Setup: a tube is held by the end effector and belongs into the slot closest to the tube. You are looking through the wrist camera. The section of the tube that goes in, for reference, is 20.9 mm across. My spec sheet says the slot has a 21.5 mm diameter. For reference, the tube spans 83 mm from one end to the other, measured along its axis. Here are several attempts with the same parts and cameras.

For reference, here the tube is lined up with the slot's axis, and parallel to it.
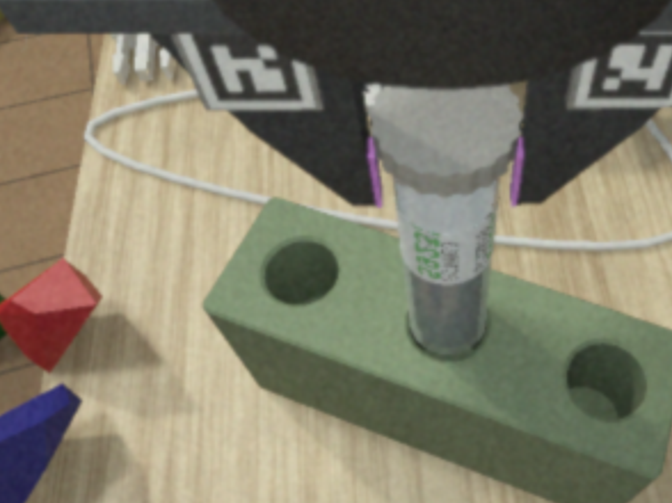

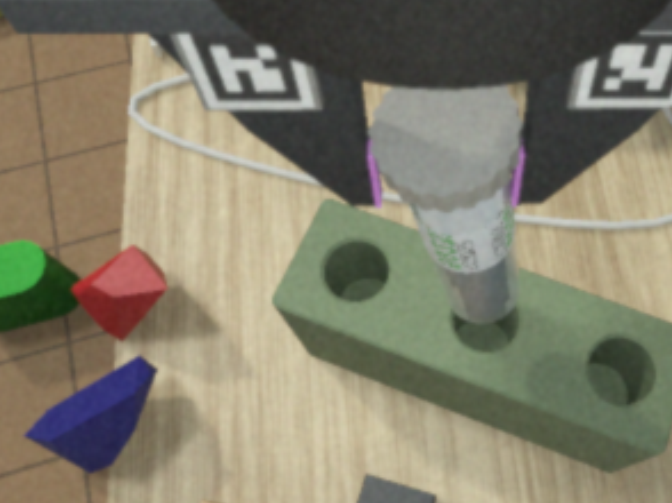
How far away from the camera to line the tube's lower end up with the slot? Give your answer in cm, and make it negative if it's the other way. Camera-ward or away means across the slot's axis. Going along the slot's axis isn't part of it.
0.1
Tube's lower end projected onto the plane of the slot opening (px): (477, 319)
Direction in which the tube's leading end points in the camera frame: [0.11, 0.36, 0.93]

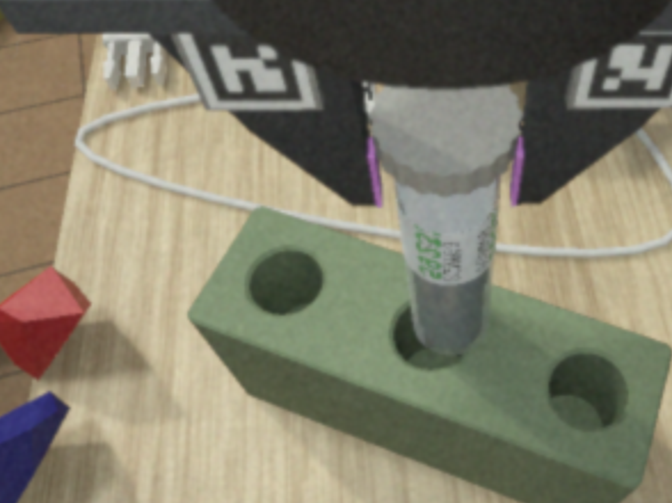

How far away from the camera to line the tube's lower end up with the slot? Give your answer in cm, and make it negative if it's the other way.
-0.1
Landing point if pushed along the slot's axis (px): (451, 326)
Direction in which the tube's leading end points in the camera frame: [0.00, 0.50, 0.87]

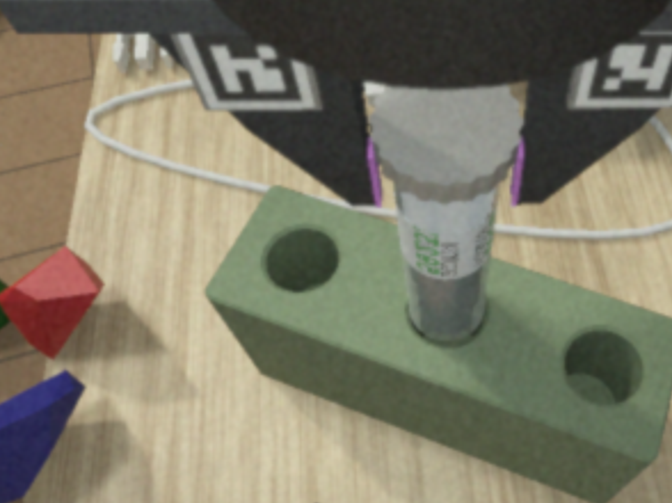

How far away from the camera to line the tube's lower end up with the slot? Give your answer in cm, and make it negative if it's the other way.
0.0
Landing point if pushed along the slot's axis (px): (446, 309)
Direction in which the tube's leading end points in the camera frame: [-0.02, 0.44, 0.90]

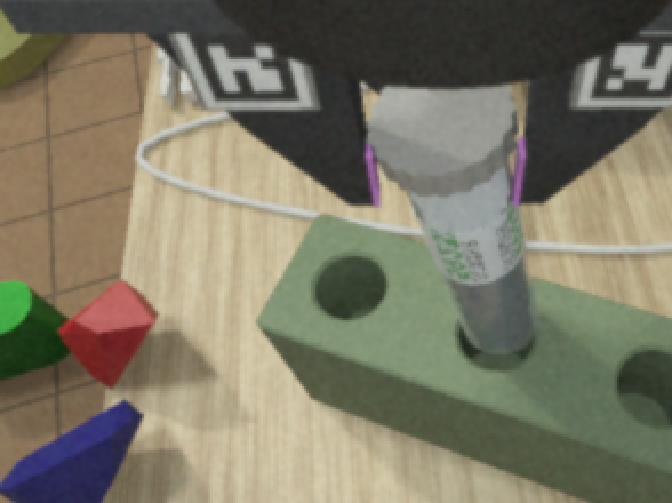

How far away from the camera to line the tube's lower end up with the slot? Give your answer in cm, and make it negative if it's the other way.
-0.1
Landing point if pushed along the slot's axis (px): (501, 328)
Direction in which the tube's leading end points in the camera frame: [0.18, 0.50, 0.85]

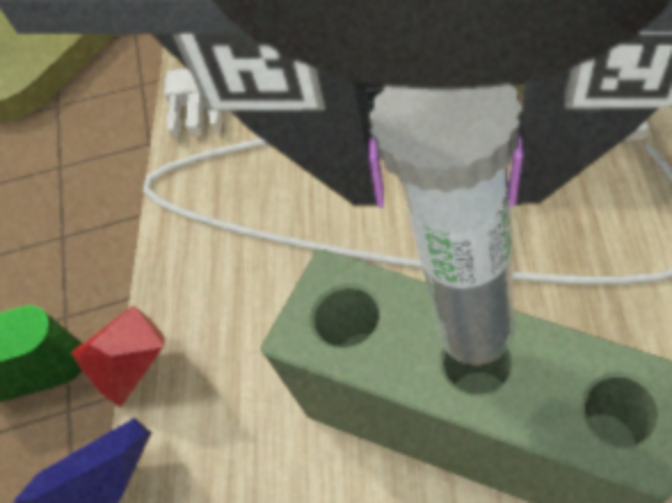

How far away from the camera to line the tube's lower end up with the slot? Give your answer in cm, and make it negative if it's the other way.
0.3
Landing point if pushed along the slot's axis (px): (478, 370)
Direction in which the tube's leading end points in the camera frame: [0.09, 0.54, 0.84]
